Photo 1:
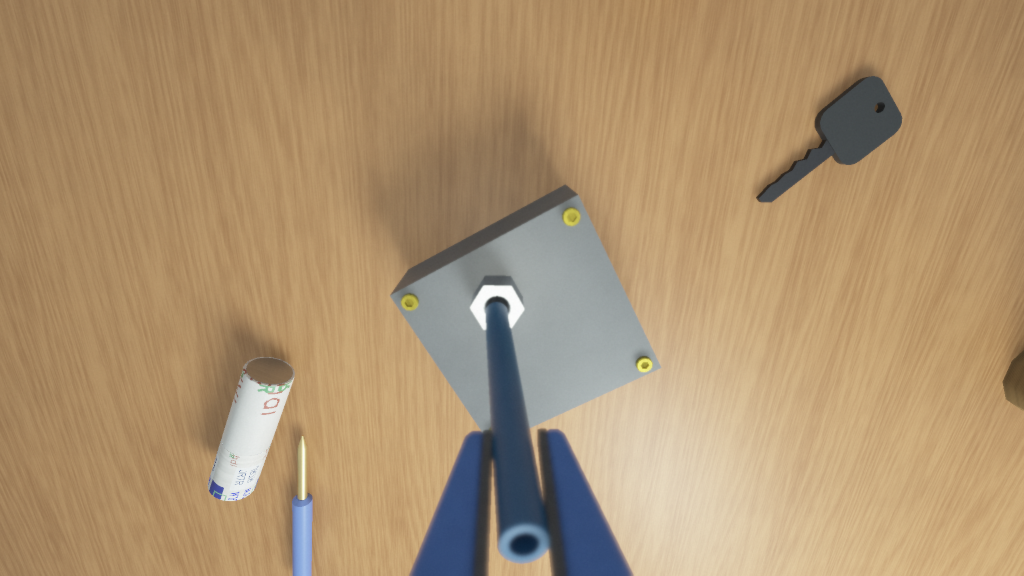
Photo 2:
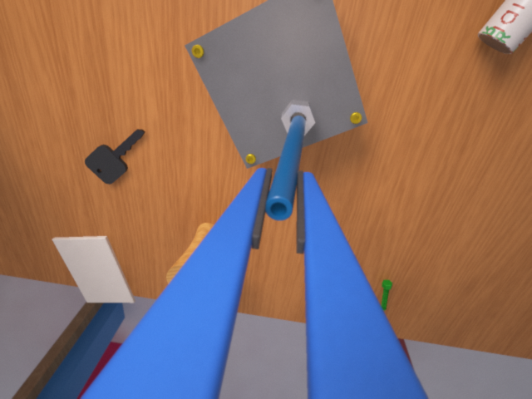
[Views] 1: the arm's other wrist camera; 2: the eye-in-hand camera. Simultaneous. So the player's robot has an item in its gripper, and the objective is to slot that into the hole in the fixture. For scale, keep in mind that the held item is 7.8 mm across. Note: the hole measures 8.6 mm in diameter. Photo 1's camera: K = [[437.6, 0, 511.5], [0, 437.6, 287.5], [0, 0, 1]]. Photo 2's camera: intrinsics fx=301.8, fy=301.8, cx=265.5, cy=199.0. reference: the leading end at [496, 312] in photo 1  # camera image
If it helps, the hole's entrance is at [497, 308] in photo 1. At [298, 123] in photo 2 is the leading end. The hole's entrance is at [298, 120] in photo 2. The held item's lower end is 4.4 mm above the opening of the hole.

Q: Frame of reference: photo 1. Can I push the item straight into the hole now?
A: Not yet. Swing the item's tail end 4 degrees left, pivoting on its leading end. Then guide it straight in.
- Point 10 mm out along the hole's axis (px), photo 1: [496, 319]
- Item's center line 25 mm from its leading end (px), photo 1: [500, 346]
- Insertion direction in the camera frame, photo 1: [-0.02, -0.33, 0.94]
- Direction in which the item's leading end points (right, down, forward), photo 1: [-0.08, -0.33, 0.94]
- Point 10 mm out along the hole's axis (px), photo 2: [298, 125]
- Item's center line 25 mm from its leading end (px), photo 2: [295, 137]
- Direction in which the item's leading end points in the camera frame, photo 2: [0.16, -0.49, 0.86]
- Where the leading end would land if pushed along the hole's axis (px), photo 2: [298, 120]
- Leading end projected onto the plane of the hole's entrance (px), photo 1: [496, 308]
